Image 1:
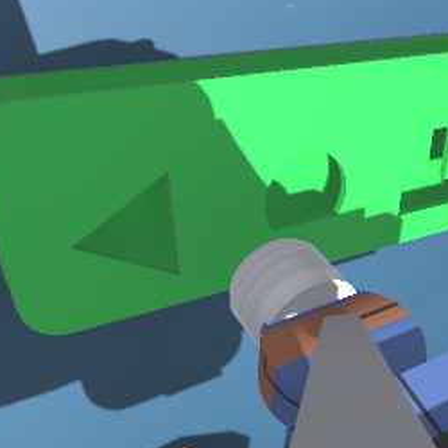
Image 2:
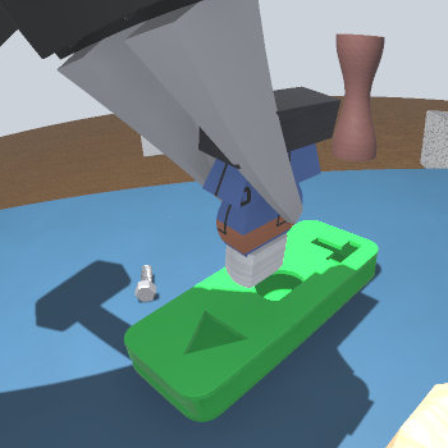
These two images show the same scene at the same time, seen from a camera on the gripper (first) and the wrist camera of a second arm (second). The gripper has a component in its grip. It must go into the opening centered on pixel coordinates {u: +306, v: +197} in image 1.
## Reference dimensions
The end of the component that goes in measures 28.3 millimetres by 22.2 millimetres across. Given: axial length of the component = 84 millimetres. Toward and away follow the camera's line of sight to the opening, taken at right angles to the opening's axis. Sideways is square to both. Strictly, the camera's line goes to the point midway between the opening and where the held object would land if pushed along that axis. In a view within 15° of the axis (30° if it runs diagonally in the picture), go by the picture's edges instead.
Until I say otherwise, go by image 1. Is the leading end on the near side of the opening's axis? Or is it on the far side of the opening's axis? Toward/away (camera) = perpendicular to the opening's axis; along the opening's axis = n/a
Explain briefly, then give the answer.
Image 1: leading end at [271, 277], opening at [306, 197]
Image 2: leading end at [254, 271], opening at [280, 284]
Let g be the gap along the axis, d the offset away from image 1's camera, and s the offset downward in image 1
s ≈ 24.0 mm
In image 1 it looks 5.2 mm out along the axis: 0.63 g + 0.77 d - 0.07 s = 5.2
In image 2 it looks -12.5 mm across the axis (right is positive): 1.0 d + 0.02 s = -12.5
Solving: g = 26.8 mm, d = -13.0 mm
=> Near side
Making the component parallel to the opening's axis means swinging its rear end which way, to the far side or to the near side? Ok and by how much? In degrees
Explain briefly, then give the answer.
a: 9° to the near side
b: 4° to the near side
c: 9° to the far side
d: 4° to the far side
Leading end at [271, 277]
20 mm back along its center line: [311, 324]
If it were straight, that would be at [309, 315]
The difference has a component of 8.3 px to the far side
At about 2.74 px/mm, that's 8.3 / 2.74 = 3.0 mm
Its rear end leans asin(3.0 / 20) = 9° that way, so its leading end points to the near side
=> a
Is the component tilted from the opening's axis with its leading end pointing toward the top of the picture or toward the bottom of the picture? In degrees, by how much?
Up, 4°
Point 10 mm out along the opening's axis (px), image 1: [323, 210]
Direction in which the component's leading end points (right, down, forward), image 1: [-0.55, -0.65, 0.53]
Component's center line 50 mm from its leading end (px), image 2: [266, 178]
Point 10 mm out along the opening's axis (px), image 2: [279, 270]
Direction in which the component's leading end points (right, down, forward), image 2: [-0.16, 0.76, 0.63]
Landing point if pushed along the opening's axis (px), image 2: [257, 313]
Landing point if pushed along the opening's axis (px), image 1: [229, 234]
